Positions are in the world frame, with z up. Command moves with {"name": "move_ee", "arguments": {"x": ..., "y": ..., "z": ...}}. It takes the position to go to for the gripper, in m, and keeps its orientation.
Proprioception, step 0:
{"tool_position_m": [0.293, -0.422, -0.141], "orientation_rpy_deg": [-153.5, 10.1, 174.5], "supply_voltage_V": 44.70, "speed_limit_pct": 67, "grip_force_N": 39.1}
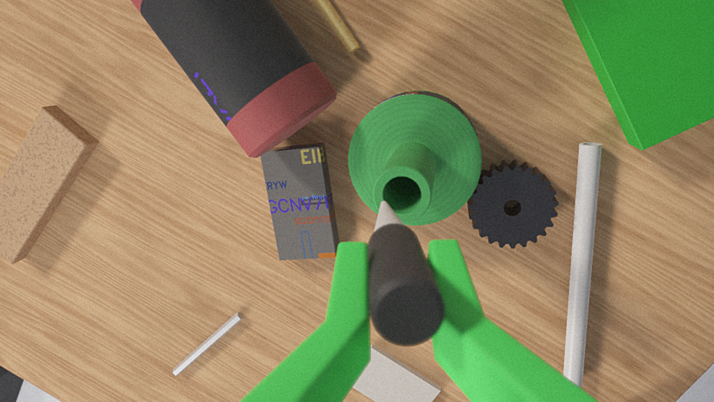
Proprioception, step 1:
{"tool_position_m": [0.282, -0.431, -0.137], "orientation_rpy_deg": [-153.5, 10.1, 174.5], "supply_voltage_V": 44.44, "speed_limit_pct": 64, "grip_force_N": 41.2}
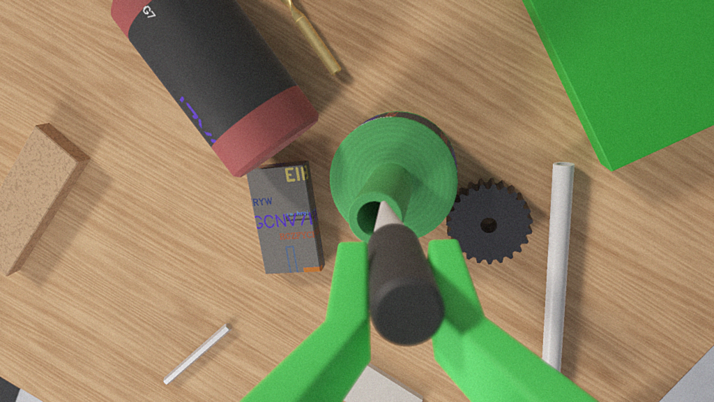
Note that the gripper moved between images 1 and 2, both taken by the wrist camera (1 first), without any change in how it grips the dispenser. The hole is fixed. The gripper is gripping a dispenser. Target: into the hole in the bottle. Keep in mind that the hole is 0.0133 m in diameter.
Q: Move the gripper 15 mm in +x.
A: {"name": "move_ee", "arguments": {"x": 0.297, "y": -0.431, "z": -0.137}}
